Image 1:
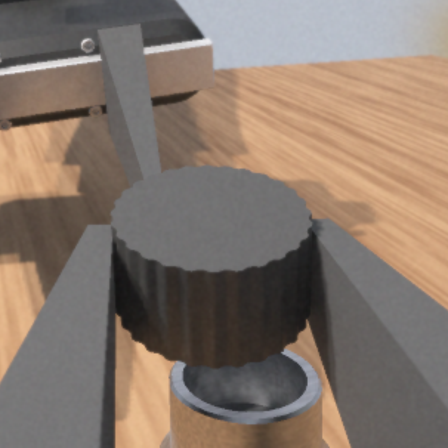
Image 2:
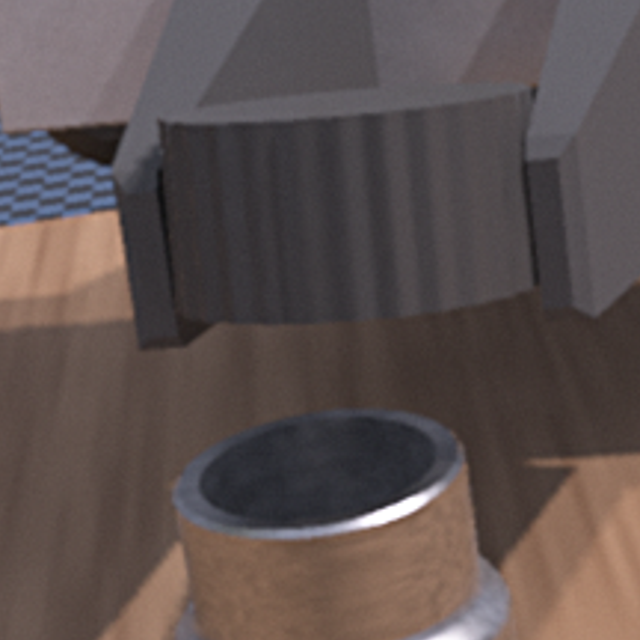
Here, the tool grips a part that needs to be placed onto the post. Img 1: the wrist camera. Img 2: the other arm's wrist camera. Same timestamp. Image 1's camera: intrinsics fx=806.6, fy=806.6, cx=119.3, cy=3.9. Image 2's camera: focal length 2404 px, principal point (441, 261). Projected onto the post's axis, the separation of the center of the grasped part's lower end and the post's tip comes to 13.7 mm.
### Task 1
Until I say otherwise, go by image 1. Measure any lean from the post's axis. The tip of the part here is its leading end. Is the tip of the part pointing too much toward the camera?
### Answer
No
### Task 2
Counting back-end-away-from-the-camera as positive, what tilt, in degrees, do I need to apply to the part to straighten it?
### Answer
11.8 degrees
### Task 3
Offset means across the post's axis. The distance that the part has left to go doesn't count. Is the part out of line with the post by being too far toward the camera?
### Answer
Yes
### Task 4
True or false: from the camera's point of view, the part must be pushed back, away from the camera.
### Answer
True
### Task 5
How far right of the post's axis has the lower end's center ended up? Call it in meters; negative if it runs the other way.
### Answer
-0.0048
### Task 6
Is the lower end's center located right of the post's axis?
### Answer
no
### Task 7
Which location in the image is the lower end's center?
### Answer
(211, 299)
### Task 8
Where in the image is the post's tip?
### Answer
(244, 376)
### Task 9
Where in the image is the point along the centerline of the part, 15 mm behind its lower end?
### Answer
(209, 212)
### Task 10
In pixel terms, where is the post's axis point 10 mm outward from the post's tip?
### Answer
(243, 314)
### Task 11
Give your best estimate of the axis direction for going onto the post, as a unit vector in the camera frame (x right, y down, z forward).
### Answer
[0.03, 1.00, 0.08]
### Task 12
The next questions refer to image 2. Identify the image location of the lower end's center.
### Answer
(361, 291)
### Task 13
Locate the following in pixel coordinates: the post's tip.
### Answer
(317, 466)
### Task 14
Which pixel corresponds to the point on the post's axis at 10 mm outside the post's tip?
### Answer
(300, 351)
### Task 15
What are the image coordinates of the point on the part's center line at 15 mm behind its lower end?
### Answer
(344, 103)
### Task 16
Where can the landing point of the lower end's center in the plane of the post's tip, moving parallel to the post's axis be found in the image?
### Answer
(384, 449)
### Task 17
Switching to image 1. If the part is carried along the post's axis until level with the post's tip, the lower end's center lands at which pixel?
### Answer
(213, 385)
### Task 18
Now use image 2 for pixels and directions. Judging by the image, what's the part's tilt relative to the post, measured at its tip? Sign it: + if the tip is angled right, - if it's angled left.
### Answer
-3.3°
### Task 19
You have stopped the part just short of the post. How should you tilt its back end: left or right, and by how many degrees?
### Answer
Left, 3.3°
